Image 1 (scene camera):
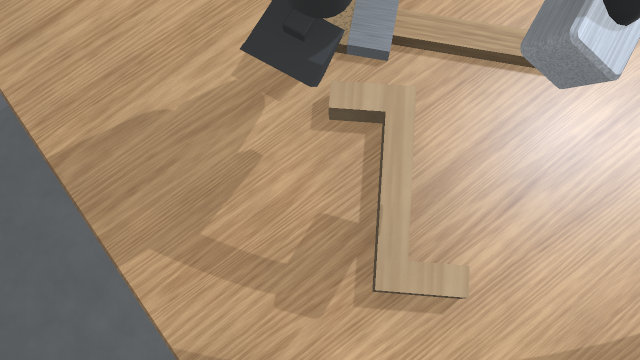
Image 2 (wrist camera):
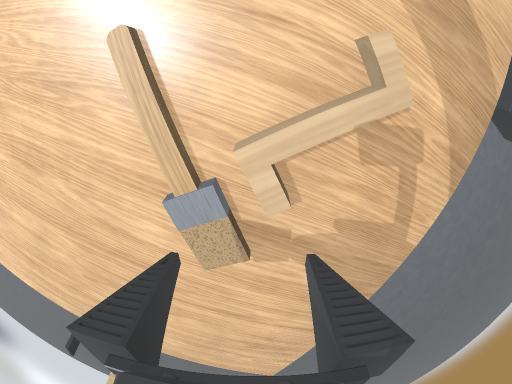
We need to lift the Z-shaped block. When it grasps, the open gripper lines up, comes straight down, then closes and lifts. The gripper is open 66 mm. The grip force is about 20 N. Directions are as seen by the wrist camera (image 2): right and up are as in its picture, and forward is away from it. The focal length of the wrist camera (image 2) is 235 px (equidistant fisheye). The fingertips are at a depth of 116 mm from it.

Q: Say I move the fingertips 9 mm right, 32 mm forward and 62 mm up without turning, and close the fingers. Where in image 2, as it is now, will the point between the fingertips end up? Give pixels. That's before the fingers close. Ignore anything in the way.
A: (258, 149)

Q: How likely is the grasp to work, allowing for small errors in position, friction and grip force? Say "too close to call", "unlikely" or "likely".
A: too close to call

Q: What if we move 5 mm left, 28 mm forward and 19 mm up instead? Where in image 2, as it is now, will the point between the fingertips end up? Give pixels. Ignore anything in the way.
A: (235, 216)

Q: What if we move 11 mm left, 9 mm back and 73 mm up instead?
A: (216, 111)
